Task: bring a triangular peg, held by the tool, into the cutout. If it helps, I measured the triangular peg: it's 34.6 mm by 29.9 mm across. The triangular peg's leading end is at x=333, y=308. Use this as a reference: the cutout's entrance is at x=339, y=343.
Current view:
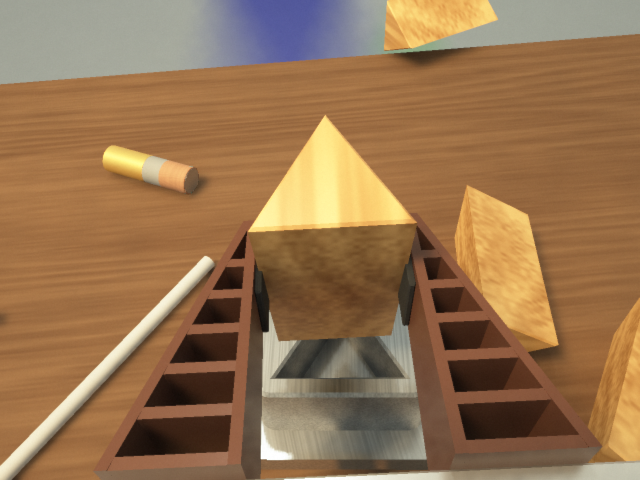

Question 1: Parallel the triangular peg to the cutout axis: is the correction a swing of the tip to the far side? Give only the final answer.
no

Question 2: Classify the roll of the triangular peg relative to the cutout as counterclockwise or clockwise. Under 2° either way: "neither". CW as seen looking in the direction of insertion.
counterclockwise

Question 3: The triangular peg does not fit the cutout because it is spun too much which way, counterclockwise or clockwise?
counterclockwise

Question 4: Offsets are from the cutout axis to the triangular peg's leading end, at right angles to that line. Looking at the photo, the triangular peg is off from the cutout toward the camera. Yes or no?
No

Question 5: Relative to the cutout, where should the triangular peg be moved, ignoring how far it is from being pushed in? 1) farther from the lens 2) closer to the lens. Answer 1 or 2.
2

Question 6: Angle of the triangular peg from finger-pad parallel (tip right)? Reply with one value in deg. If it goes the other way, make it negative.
1
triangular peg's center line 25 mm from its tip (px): x=332, y=274
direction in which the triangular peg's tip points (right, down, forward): [0.03, 0.48, 0.87]
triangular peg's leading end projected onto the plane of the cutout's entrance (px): x=333, y=338
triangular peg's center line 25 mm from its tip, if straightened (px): x=332, y=259
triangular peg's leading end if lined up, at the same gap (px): x=339, y=314
